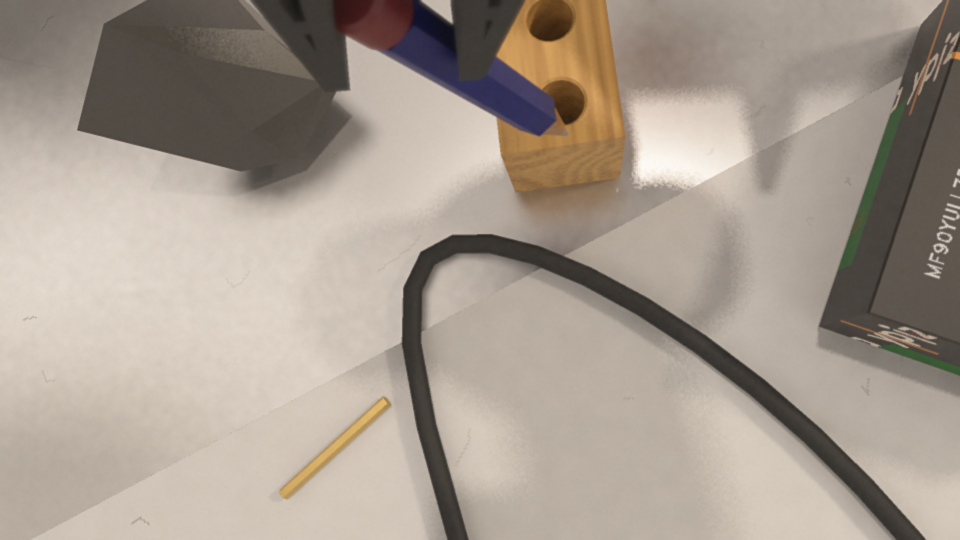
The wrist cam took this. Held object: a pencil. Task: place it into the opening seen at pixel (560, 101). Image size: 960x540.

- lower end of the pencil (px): [566, 133]
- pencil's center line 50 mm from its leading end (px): [484, 81]
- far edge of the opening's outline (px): [557, 79]
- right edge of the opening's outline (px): [584, 98]
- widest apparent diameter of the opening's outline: 49 px
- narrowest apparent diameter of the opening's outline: 45 px
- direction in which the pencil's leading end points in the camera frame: [0.44, 0.05, 0.90]
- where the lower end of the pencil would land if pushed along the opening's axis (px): [567, 143]
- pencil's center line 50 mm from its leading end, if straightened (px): [557, 47]
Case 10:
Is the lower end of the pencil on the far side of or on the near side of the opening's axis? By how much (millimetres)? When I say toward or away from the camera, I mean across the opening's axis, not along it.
near side, 12.0 mm
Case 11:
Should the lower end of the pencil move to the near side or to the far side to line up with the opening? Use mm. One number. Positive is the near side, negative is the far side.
-12.0
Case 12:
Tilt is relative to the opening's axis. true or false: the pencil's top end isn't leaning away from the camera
true
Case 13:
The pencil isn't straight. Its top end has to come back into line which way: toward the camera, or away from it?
away
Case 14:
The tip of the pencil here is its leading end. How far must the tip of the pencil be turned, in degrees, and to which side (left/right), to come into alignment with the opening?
18 degrees, left
